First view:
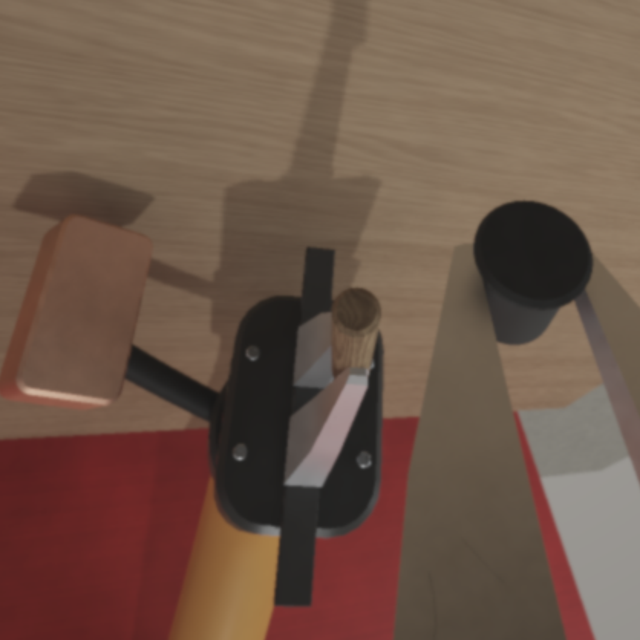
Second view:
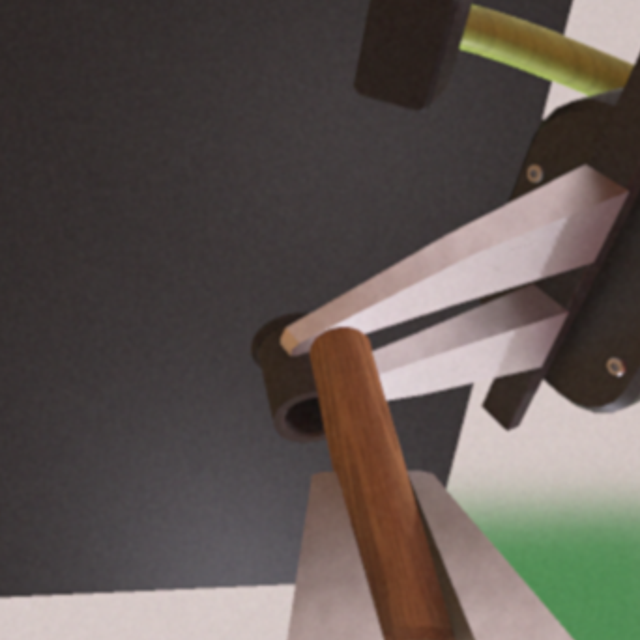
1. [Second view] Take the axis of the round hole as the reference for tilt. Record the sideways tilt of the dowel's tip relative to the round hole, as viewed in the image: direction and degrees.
Right, 3°
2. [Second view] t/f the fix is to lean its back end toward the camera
false
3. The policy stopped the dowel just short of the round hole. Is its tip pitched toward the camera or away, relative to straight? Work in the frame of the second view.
Its tip is pitched away from the camera.
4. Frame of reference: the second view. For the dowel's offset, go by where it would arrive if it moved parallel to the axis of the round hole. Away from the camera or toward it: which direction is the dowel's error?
Toward the camera.
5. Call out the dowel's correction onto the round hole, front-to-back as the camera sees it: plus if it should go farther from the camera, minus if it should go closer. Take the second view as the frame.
+29 mm
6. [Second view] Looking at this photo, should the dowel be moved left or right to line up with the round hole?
It should be moved left.
